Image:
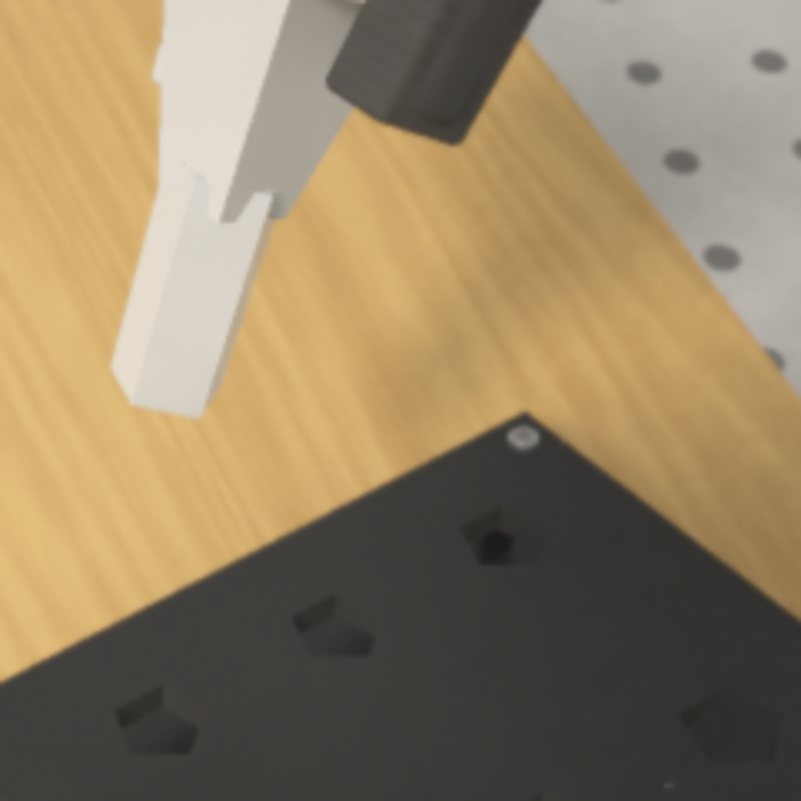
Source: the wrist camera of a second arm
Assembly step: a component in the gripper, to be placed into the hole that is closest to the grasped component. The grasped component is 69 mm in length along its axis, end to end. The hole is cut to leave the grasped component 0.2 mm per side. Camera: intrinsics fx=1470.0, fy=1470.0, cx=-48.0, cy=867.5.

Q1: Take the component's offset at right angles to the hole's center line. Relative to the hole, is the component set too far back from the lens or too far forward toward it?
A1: Too far back from the lens, 4.6 mm.
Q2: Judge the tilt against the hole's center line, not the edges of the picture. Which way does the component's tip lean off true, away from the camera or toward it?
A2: Toward
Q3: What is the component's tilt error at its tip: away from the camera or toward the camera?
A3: The tip is off by 13.0° toward the camera.
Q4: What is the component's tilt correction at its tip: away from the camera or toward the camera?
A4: The tip needs 13.0° away from the camera.
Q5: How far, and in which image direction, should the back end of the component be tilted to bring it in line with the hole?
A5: 15.8° to the left
